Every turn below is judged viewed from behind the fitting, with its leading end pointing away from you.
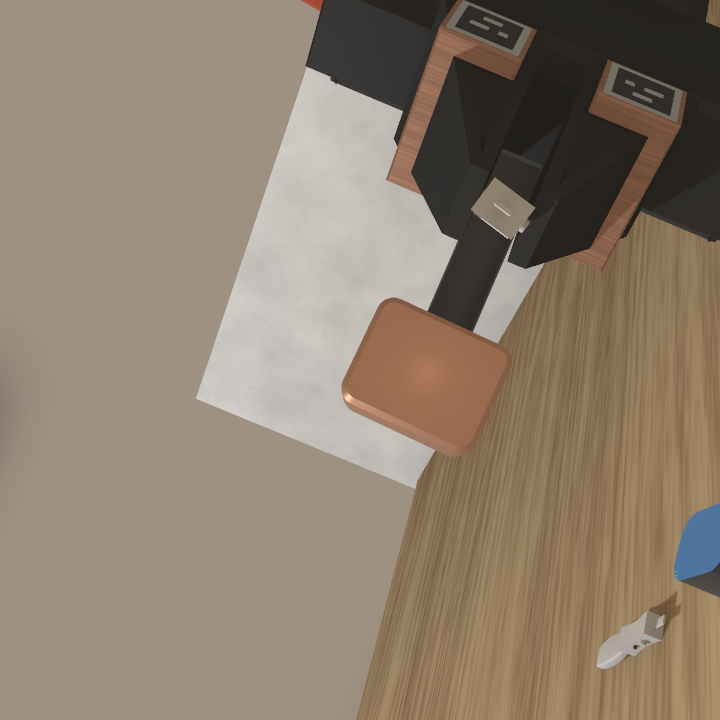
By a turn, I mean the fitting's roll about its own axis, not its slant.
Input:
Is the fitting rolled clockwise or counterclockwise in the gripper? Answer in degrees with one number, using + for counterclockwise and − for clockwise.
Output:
+14
